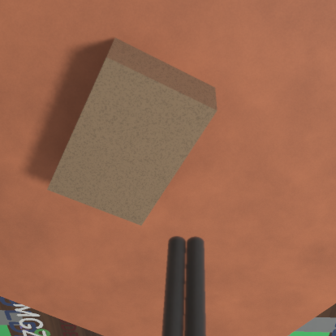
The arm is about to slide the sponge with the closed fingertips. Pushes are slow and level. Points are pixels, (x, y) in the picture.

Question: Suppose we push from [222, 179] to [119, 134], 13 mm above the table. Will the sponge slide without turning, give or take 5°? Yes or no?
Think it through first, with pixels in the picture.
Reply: In the picture, it goes mostly left.
The center of mass is at [129, 139].
The push's line passes through the center of mass.
Pushing left, through the center of mass, slides it with almost no turn.
Answer: Yes
